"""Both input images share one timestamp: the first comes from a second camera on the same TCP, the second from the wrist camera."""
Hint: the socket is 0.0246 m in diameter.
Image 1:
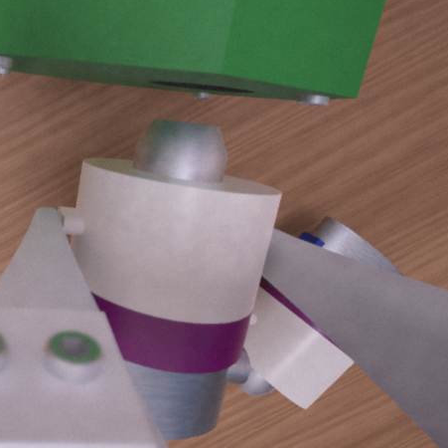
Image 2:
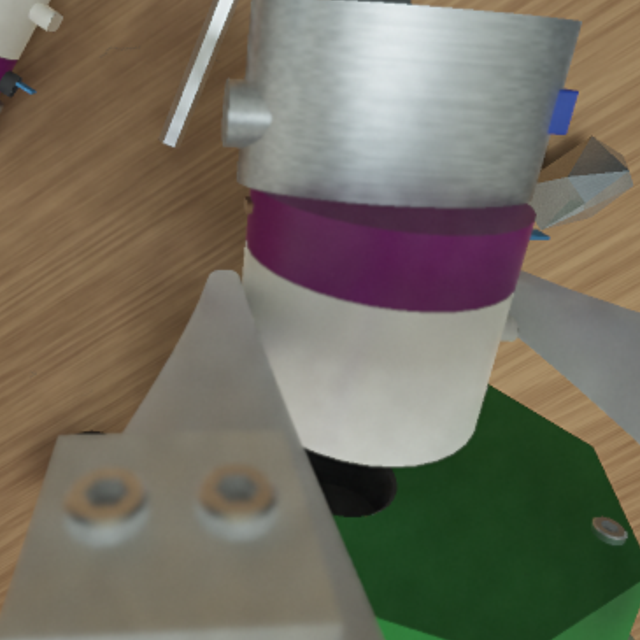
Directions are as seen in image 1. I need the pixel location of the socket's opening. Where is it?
[199, 87]
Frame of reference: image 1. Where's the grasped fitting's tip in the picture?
[186, 122]
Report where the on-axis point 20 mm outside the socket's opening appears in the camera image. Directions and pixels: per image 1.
[184, 163]
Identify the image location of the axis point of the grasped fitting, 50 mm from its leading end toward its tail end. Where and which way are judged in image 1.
[152, 294]
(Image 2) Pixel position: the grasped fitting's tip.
[341, 431]
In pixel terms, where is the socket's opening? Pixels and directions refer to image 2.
[337, 472]
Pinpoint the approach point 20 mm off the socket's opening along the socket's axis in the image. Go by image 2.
[347, 398]
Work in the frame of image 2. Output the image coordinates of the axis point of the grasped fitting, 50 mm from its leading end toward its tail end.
[378, 226]
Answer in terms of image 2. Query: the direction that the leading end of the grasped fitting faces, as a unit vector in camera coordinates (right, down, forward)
[-0.07, 0.93, 0.36]
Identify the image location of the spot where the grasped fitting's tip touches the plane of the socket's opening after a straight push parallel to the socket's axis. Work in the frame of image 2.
[336, 465]
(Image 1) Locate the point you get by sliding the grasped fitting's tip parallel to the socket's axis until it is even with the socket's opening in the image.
[193, 86]
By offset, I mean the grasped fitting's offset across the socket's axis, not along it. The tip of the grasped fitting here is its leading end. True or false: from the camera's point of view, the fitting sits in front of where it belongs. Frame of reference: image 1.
False
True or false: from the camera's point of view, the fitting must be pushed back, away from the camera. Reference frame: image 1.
False
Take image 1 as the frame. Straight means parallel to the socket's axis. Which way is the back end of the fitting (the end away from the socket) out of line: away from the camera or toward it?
Toward it
